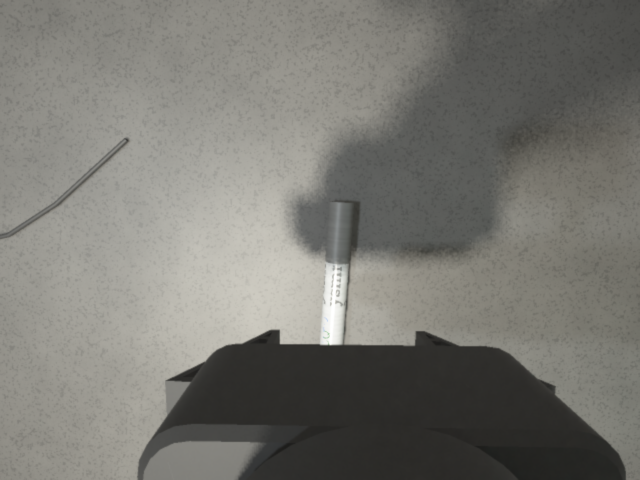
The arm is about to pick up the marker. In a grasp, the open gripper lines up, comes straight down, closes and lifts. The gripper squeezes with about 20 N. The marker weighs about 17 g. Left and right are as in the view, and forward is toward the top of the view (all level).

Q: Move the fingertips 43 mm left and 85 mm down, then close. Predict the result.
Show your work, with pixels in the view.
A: Open fingertips: [234, 289] and [324, 290]
Their height above the table: 2 mm
Way in: a finger hits the marker at [330, 303].
Answer: A finger hits the marker on the way in.
